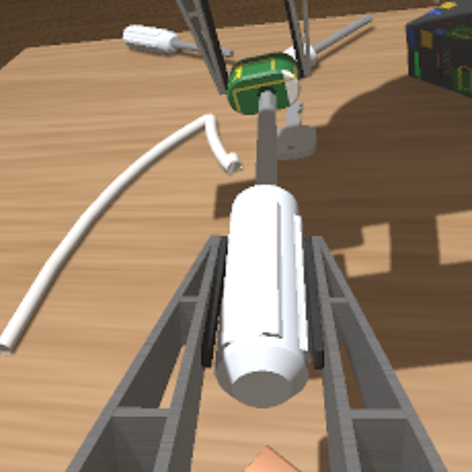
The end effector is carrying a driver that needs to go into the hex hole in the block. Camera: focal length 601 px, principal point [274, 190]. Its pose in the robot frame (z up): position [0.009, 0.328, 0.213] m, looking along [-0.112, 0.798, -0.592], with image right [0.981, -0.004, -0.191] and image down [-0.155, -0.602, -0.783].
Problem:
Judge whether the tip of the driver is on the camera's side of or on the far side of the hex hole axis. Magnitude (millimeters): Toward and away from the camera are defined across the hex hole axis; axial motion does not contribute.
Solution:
Camera's side, 0.1 mm
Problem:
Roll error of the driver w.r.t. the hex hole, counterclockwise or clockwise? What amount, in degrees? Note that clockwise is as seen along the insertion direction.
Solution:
Hard to tell from this view: probably between 22 degrees clockwise and 9 degrees counterclockwise. I'd look again from closer, or from another side.
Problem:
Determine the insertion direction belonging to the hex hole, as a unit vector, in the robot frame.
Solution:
[0.00, 1.00, -0.04]
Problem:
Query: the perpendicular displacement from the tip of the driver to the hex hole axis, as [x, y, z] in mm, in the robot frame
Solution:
[-0.2, 0.0, -0.1]
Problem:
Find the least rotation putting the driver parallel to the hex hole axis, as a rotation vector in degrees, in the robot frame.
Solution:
[0, 0, 0]
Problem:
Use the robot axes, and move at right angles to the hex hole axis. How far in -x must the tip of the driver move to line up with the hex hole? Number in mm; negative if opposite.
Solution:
0.2
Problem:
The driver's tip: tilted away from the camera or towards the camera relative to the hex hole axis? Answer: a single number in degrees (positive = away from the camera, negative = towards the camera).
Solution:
0
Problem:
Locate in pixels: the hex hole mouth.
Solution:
[267, 94]
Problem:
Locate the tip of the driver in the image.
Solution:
[267, 97]
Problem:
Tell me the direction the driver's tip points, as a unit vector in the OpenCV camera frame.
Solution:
[0.00, -0.58, 0.82]
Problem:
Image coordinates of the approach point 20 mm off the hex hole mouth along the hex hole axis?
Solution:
[266, 123]
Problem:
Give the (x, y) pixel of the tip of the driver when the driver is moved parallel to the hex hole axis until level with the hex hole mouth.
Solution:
[267, 94]
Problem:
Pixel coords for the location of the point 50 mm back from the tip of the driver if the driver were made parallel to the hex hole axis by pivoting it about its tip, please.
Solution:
[265, 183]
